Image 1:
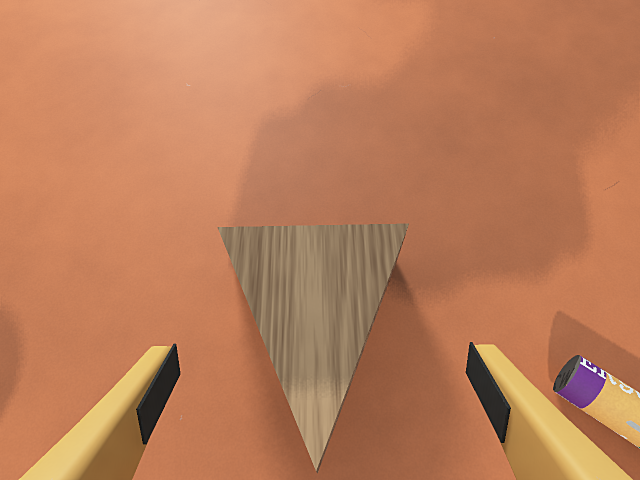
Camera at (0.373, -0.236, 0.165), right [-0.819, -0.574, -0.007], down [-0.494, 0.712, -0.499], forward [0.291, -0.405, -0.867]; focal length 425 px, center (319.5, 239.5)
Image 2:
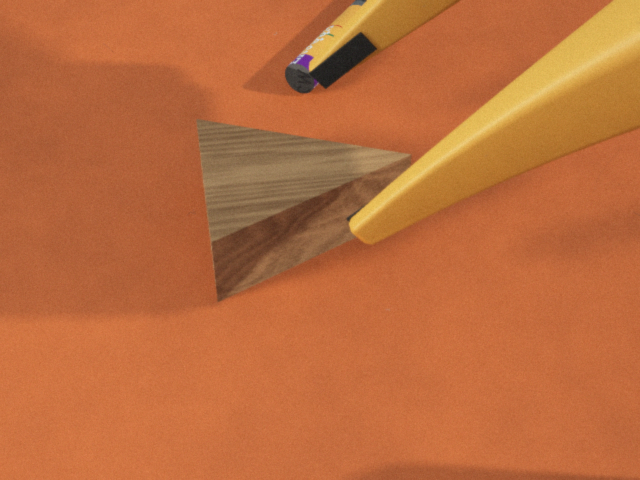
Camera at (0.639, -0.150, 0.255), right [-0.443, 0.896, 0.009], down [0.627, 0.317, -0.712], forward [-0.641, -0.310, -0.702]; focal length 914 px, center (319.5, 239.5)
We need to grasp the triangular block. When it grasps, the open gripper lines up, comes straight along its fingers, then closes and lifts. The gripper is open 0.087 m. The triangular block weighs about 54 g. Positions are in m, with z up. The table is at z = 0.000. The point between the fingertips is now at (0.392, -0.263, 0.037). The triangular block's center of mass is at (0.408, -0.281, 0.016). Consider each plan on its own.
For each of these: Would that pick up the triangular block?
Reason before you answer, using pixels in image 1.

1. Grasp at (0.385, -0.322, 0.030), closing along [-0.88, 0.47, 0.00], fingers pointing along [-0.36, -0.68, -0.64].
Open fingertips: (368, 160) and (505, 345)
Their height above the table: 0.030 m
Way in: clear.
The fingers overlap it by 0.009 m from their tips.
They meet a corner or a slope.
That's too steep for friction to hold.
Answer: No.

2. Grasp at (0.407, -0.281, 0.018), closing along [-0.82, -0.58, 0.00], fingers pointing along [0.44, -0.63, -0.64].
Open fingertips: (198, 306) and (435, 305)
Their height above the table: 0.018 m
Way in: clear.
The fingers overlap it by 0.027 m from their tips.
Width at the pads: 0.049 m
Once gripped, the pads press on it about 25° from head-on.
Weight: about 54 g
Center of mass: (314, 308)
The pads can hold that.
Answer: Yes.

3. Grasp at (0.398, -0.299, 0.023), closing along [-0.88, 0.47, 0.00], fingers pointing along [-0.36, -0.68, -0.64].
Open fingertips: (311, 192) and (432, 387)
Their height above the table: 0.023 m
Way in: clear.
The fingers overlap it by 0.020 m from their tips.
They meet a corner or a slope.
That's too steep for friction to hold.
Answer: No.

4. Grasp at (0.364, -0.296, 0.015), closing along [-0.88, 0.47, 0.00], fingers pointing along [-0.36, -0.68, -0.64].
Open fingertips: (376, 248) and (520, 465)
Their height above the table: 0.015 m
Way in: a finger hits the triangular block at (315, 257).
Answer: No.

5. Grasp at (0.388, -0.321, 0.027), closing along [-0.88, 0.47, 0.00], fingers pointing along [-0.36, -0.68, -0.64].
Open fingertips: (360, 164) and (493, 346)
Their height above the table: 0.027 m
Way in: clear.
The fingers overlap it by 0.014 m from their tips.
They meet a corner or a slope.
That's too steep for friction to hold.
Answer: No.

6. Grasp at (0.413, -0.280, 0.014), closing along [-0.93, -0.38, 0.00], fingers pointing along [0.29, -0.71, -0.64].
Open fingertips: (194, 282) and (417, 330)
Their height above the table: 0.014 m
Way in: clear.
The fingers overlap it by 0.034 m from their tips.
Width at the pads: 0.052 m
Once gripped, the pads press on it about 25° from head-on.
Weight: about 54 g
Center of mass: (314, 308)
The pads can hold that.
Answer: Yes.
